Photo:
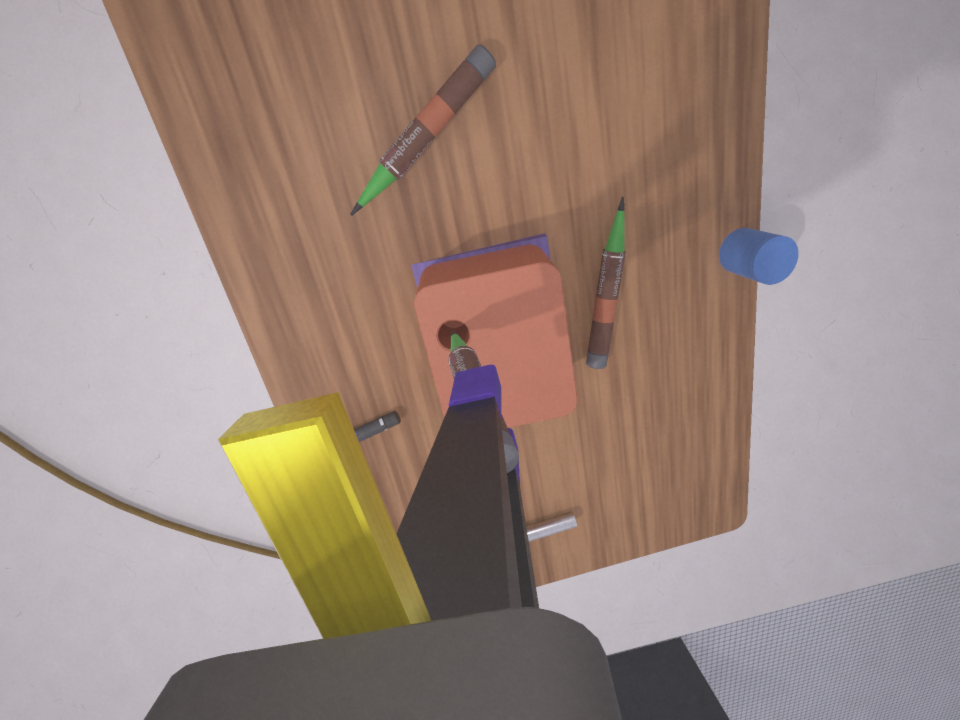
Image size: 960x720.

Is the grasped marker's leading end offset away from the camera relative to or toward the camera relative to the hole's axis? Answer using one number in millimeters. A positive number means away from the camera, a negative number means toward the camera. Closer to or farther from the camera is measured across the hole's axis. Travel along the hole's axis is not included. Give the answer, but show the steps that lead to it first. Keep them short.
Leading end at [452, 331], hole at [453, 335]
Gap along the axis ≈ 0.3 mm
Pushed straight in, it lands at [452, 331]
Its miss has a component of 4.6 px toward the camera
Scale that way ≈ 1.91 px/mm
Offset = 4.6 / 1.91 = 2.4 mm
=> -2.4
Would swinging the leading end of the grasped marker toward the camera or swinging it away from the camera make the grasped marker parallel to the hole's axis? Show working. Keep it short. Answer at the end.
Leading end at [452, 331]
30 mm back along its center line: [463, 359]
If it were straight, that would be at [452, 356]
The difference has a component of 4.0 px away from the camera
At about 2.11 px/mm, that's 4.0 / 2.11 = 1.9 mm
Its tail end leans asin(1.9 / 30) = 4° that way, so its leading end points toward the camera
=> away
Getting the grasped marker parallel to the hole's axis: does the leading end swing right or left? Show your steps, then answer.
Leading end at [452, 331]
30 mm back along its center line: [463, 359]
If it were straight, that would be at [452, 356]
The difference has a component of 10.7 px right
At about 2.31 px/mm, that's 10.7 / 2.31 = 4.6 mm
Its tail end leans asin(4.6 / 30) = 9° that way, so its leading end points left
=> right
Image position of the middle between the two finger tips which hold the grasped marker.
[487, 413]
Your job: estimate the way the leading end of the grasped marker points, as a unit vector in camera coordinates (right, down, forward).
[-0.20, -0.47, 0.86]
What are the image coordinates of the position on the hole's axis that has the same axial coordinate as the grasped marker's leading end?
[453, 336]
